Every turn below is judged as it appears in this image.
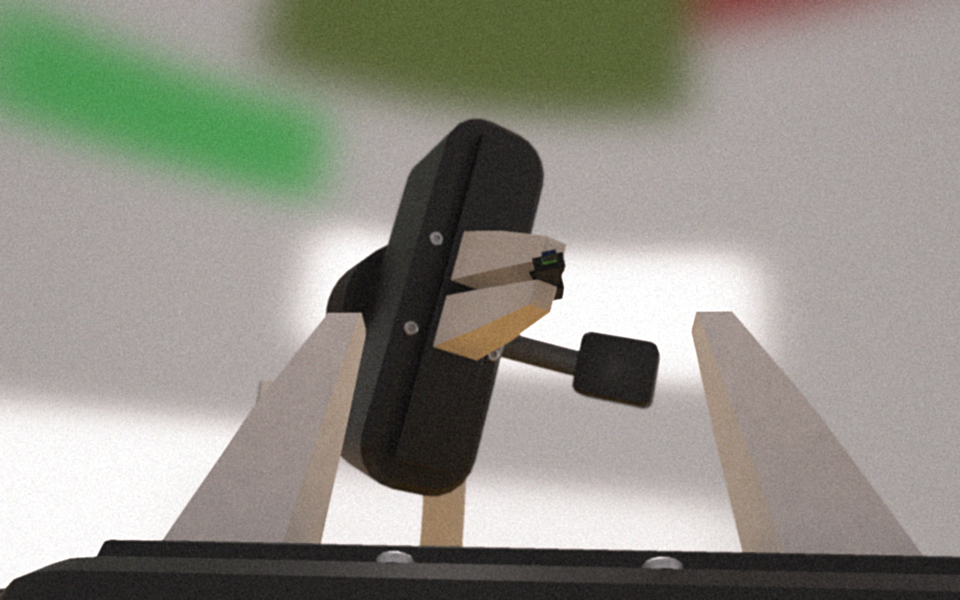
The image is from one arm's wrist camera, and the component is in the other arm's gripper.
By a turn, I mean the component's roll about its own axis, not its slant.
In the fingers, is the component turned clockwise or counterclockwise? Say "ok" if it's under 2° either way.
counterclockwise
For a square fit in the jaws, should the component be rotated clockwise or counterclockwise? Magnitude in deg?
25° clockwise
